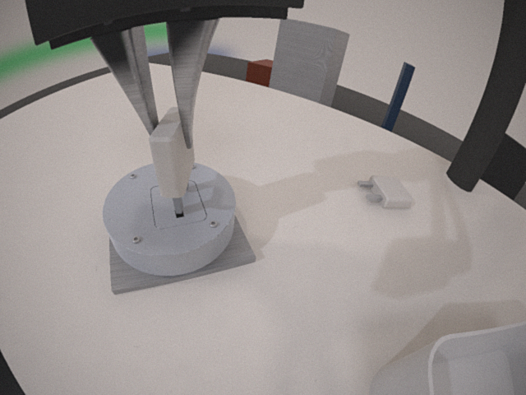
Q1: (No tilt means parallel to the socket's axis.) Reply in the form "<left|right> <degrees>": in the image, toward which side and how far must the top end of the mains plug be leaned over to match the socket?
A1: right 4
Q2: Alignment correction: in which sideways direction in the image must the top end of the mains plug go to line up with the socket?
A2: Right
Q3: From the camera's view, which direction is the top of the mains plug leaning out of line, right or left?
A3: Left
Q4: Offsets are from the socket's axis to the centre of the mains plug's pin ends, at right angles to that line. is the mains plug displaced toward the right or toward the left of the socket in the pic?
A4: toward the right
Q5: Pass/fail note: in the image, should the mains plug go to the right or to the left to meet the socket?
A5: To the left
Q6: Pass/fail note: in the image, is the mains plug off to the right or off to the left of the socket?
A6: Off to the right
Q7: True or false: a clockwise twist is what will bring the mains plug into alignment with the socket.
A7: False
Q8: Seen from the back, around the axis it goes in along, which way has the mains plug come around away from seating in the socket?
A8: Clockwise
